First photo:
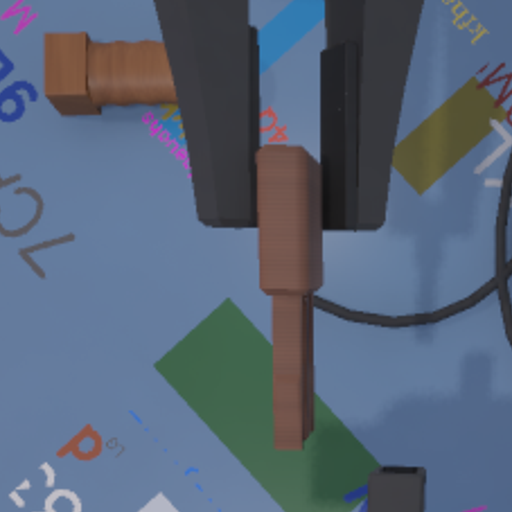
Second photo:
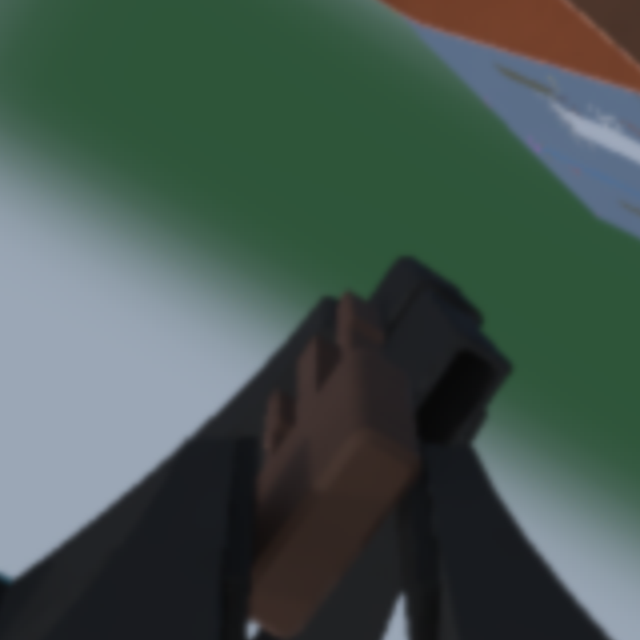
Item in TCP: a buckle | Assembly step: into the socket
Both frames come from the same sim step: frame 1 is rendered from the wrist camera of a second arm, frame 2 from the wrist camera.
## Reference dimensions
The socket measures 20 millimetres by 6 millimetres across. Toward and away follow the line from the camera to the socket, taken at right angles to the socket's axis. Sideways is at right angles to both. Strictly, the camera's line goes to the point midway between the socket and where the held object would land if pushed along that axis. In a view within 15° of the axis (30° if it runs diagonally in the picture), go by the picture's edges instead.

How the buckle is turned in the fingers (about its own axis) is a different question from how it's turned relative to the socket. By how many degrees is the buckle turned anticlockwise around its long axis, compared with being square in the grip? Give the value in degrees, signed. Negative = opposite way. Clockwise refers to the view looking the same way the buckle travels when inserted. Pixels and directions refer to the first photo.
-31

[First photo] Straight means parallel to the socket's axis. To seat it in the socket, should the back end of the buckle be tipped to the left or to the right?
right

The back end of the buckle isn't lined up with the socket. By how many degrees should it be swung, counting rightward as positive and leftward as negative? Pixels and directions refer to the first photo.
+2°

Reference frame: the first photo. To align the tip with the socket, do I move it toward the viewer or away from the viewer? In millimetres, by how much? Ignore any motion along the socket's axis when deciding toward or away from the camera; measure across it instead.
Toward, 2.3 mm

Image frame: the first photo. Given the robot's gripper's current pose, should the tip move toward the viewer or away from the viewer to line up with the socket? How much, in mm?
Toward, 2.3 mm

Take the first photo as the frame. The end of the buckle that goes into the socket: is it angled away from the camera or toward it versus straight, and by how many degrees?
Away from the camera, 10°

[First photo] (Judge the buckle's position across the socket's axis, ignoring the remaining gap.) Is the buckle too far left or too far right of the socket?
left

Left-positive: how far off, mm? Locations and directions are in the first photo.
17.2 mm

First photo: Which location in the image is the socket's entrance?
(399, 469)

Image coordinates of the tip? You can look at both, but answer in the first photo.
(295, 439)

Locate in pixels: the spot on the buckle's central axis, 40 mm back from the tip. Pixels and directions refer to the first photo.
(291, 181)

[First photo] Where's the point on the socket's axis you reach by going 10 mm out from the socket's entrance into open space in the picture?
(401, 408)

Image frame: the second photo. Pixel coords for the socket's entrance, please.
(434, 424)

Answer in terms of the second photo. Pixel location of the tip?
(323, 354)

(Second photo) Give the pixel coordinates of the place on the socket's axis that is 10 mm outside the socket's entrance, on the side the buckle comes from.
(450, 450)

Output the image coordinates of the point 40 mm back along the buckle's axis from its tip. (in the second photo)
(324, 519)

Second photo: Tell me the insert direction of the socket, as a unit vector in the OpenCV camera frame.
[-0.12, -0.23, 0.97]

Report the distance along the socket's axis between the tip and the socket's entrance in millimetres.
4.2 mm

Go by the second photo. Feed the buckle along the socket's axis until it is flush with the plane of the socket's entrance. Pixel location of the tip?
(319, 345)

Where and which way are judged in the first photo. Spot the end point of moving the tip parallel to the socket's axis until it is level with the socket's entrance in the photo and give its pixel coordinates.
(294, 465)

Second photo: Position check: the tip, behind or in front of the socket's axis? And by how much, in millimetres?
In front, 15.6 mm

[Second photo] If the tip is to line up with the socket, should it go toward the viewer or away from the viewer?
Away

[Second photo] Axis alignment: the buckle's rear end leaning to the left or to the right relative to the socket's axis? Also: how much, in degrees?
Left, 9 degrees
